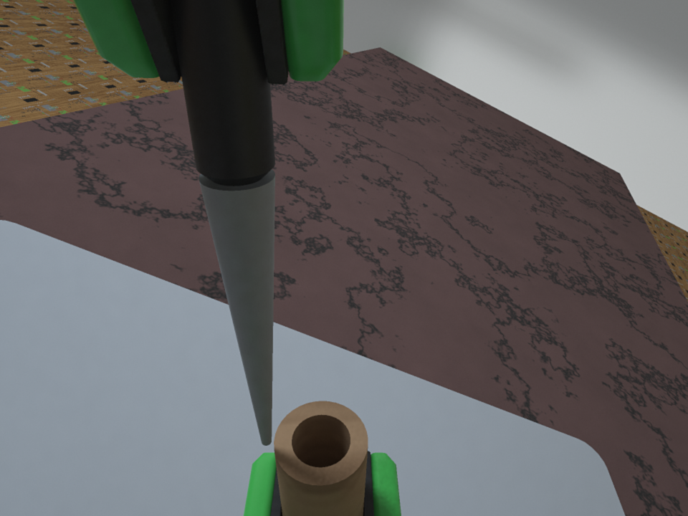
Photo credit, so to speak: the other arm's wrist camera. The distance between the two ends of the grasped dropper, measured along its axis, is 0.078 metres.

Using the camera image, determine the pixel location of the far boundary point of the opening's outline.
[317, 415]

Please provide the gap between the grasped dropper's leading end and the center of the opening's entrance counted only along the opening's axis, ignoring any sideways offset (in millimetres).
2 mm

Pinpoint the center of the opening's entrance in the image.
[321, 439]

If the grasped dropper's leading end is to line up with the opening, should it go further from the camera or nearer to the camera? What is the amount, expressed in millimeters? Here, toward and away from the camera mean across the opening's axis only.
0 mm

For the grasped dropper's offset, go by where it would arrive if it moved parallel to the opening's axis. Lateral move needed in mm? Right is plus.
7 mm

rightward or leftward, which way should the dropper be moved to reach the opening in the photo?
rightward

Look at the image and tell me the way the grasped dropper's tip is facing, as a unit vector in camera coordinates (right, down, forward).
[-0.02, 0.85, 0.53]

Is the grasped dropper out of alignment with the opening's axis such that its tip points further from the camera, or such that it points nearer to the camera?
nearer

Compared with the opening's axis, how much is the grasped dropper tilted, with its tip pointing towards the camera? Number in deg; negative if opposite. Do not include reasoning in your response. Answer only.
4

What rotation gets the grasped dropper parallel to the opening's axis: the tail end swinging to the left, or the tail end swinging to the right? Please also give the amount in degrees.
left, 1°

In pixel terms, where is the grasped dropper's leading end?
[266, 441]

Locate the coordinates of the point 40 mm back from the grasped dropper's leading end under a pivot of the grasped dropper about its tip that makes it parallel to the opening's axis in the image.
[220, 118]

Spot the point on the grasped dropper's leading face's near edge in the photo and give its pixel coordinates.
[266, 445]

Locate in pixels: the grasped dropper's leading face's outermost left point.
[261, 441]

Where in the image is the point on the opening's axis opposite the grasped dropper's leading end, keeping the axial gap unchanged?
[321, 432]

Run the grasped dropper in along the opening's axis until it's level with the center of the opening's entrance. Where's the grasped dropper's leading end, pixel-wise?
[267, 448]
